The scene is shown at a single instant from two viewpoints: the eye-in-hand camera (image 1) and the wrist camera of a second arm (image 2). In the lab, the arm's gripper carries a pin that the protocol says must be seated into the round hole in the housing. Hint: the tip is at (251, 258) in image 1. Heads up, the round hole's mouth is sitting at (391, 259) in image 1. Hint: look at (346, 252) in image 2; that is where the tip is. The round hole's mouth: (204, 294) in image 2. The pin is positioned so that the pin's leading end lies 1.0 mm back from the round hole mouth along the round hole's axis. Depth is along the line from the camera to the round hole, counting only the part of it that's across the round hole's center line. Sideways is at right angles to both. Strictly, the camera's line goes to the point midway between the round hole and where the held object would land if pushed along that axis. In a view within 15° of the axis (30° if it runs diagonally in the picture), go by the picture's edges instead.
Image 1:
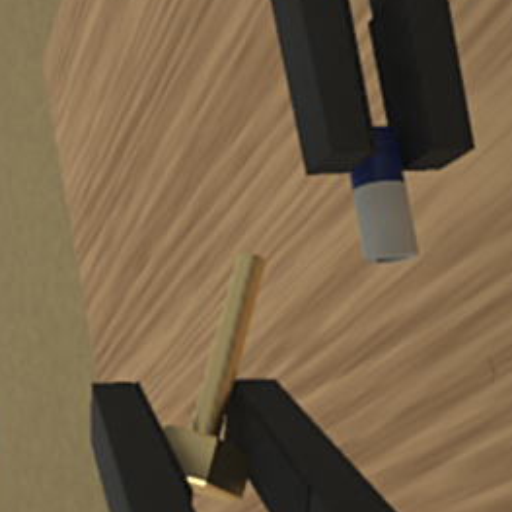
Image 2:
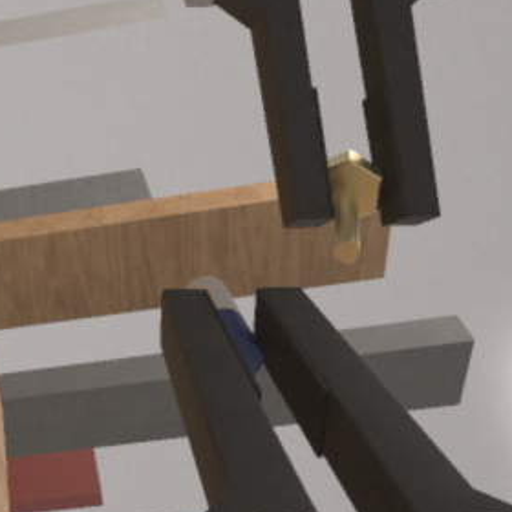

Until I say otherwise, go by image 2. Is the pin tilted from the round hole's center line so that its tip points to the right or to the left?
left
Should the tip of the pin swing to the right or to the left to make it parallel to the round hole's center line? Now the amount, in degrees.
right, 18°
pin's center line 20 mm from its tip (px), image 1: (221, 368)
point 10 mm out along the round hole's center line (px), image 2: (192, 271)
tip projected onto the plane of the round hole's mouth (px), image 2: (349, 254)
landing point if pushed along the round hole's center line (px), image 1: (250, 252)
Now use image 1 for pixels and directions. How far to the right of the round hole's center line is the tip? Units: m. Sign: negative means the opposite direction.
-0.022
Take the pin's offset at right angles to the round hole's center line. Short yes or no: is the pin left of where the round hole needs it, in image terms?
Yes
